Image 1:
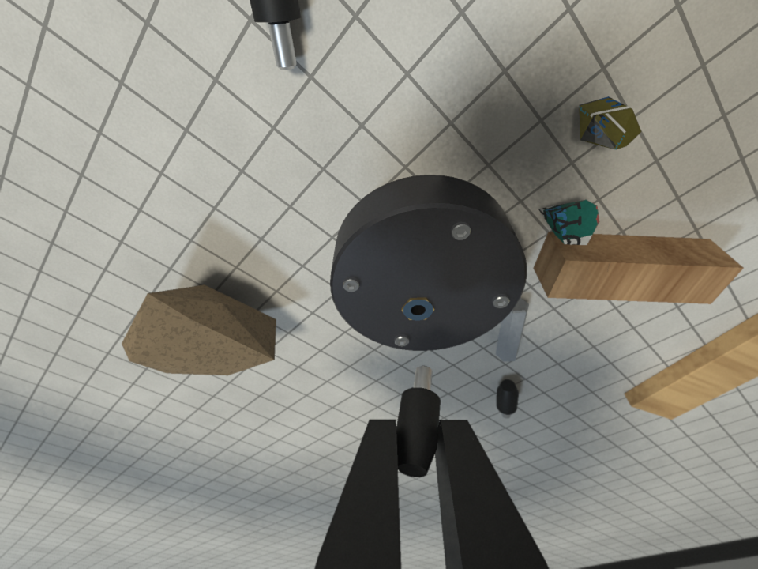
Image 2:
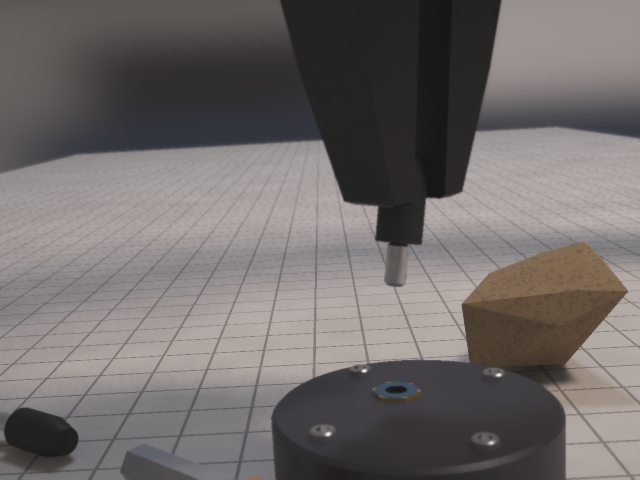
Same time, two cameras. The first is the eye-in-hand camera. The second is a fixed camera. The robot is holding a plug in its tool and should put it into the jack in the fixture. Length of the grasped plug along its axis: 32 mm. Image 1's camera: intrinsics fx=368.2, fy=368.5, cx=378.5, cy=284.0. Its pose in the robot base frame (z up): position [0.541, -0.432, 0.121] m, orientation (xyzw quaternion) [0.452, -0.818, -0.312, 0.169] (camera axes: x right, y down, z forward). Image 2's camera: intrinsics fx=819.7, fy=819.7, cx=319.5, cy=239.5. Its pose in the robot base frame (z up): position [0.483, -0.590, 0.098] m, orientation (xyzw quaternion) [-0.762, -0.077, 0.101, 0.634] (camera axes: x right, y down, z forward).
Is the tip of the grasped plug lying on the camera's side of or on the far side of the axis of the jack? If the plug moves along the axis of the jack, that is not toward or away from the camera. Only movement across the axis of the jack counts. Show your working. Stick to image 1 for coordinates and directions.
Image 1: tip at (424, 369), jack at (418, 310)
Image 2: tip at (394, 286), jack at (396, 389)
Let g be the gap along the axis, d the offset away from image 1's camera, and s the offset to the right in image 1
s ≈ 0.0 mm
In image 1 it looks 19.2 mm out along the axis: 0.72 g + 0.7 d = 19.2
In image 2 it looks 0.7 mm across the axis (right is positive): -0.83 d - 0.56 s = 0.7
Solving: g = 27.5 mm, d = -0.8 mm
So: camera's side
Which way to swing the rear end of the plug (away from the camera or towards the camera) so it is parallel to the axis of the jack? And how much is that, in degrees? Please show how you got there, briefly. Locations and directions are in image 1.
If it were straight, the plug would be seen about 55° from end-on
It's seen about 53° from end-on
Its rear end leans 55 - 53 = 2° towards the camera, so its tip points away from the camera
So: away, 2°
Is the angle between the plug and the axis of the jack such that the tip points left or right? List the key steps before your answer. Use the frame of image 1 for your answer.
Tip at (424, 369)
30 mm back along its center line: (413, 462)
If it were straight, that would be at (434, 464)
The difference has a component of 20.7 px left
At about 3.81 px/mm, that's 20.7 / 3.81 = 5.4 mm
Its rear end leans asin(5.4 / 30) = 10° that way, so its tip points right
So: right
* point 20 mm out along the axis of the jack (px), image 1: (422, 352)
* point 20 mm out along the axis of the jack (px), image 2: (393, 314)
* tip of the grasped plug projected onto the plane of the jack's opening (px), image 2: (399, 390)
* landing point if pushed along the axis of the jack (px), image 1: (418, 308)
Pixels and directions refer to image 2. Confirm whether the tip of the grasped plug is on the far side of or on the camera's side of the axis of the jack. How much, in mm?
camera's side, 0.5 mm
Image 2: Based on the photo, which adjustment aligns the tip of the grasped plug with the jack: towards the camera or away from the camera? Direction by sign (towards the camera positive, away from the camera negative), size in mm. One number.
-0.5
